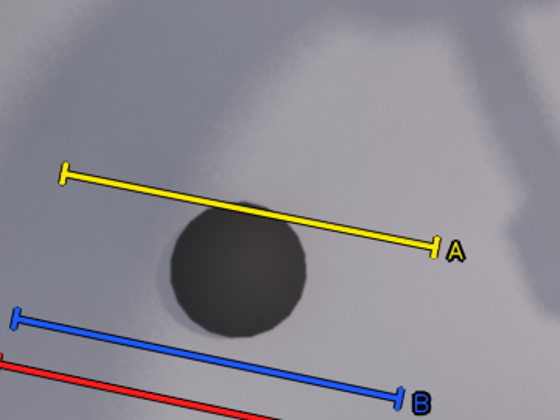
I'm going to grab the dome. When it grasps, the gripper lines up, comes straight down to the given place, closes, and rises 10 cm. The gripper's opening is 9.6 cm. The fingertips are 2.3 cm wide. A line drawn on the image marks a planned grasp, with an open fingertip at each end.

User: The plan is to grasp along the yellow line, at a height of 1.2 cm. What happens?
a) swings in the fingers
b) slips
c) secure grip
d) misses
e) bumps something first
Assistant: b
